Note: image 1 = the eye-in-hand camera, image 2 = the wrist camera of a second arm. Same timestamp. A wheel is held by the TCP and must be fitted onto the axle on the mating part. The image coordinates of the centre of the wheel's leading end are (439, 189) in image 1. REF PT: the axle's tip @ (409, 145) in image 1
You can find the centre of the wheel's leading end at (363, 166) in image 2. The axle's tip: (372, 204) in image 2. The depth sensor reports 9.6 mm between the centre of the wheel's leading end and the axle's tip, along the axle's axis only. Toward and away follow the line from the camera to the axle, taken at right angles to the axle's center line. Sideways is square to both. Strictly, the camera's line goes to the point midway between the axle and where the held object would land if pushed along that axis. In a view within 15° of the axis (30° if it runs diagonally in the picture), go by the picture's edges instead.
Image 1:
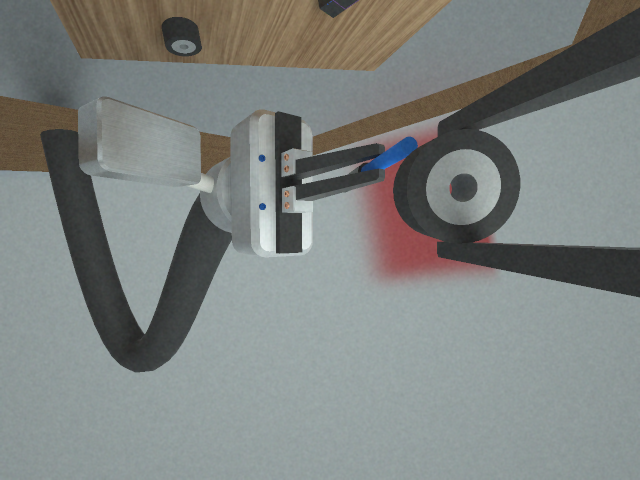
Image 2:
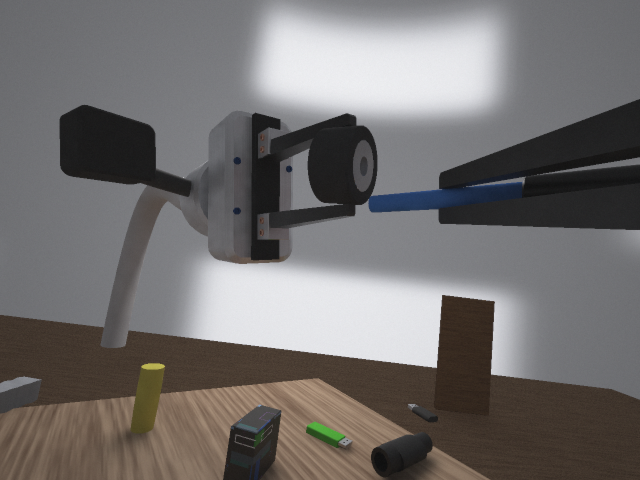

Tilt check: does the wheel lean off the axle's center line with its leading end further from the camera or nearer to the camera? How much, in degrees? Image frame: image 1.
11° further
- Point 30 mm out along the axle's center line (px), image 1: (452, 119)
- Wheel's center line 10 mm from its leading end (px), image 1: (450, 188)
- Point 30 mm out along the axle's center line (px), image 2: (319, 208)
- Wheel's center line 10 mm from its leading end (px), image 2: (344, 166)
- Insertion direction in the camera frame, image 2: [0.76, 0.01, -0.65]
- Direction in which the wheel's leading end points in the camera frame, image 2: [0.85, 0.11, -0.51]
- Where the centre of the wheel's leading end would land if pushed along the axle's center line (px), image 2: (382, 163)
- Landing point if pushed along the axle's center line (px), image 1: (427, 192)
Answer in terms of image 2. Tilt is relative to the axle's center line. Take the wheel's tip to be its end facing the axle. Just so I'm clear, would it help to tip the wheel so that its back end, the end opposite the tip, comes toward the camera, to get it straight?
No
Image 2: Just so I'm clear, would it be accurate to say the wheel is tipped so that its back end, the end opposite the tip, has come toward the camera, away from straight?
Yes
